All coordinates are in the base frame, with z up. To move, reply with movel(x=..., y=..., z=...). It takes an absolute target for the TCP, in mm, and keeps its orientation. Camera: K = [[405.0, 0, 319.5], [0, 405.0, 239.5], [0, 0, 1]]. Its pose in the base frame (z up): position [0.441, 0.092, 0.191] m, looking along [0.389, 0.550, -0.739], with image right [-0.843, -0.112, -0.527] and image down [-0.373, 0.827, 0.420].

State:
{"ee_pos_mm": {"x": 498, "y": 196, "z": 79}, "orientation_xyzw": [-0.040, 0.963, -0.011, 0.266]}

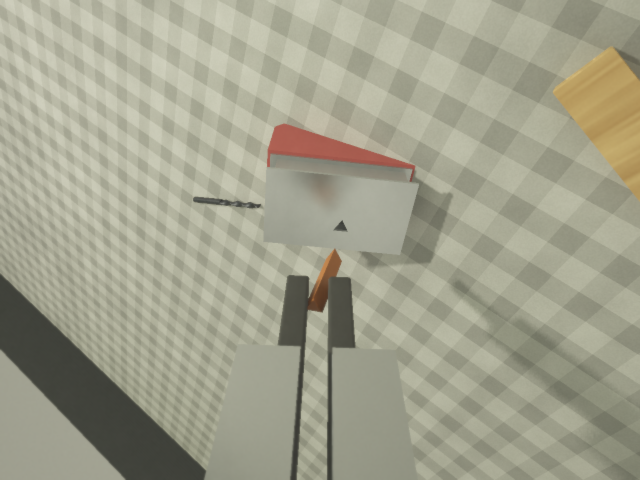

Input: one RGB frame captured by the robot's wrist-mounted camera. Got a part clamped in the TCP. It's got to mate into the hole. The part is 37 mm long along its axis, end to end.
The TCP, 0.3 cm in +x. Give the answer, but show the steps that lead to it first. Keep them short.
Now at {"x": 498, "y": 196, "z": 79}
Move by {"x": 3, "y": 0, "z": 0}
x: 498 + 3 = 501
y: 196 + 0 = 196
z: 79 + 0 = 79
Answer: movel(x=501, y=196, z=79)

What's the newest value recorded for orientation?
[-0.040, 0.963, -0.011, 0.266]
